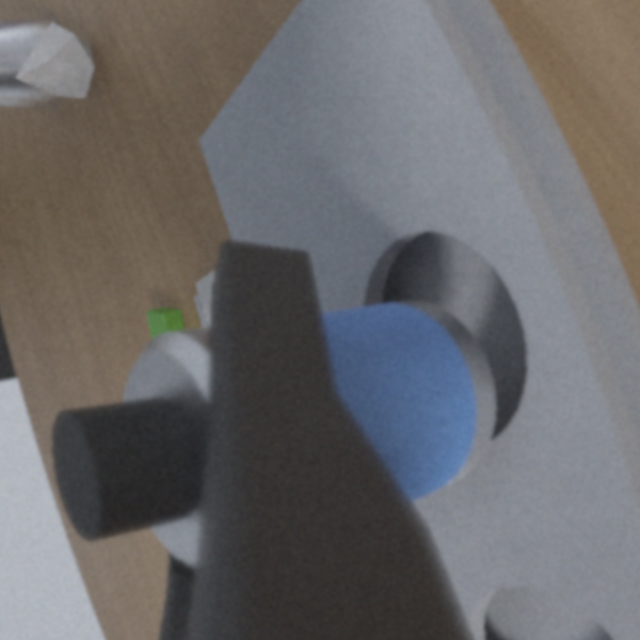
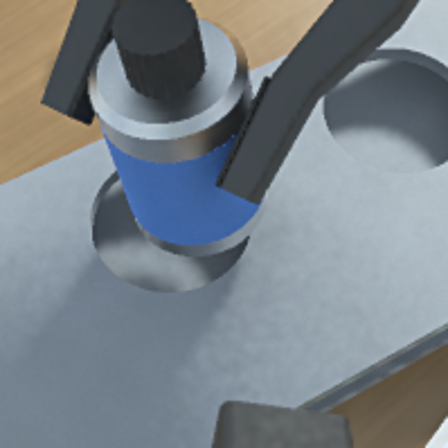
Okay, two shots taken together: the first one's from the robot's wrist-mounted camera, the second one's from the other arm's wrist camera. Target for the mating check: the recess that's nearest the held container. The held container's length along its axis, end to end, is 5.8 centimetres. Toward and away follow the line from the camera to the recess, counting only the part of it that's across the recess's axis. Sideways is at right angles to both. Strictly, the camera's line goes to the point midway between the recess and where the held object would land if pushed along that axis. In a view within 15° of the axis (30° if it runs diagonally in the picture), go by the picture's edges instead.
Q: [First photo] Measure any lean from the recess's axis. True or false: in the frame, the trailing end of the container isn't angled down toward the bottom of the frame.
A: True

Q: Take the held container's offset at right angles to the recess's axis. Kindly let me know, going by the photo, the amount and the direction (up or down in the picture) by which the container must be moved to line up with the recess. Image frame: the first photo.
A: Up, 6.9 mm

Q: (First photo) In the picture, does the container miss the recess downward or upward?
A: It misses downward in the picture.

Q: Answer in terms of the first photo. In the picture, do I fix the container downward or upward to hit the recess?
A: Fix it upward in the picture.

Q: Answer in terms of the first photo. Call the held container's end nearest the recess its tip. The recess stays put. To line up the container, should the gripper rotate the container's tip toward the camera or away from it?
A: Rotate the tip 7° toward the camera.
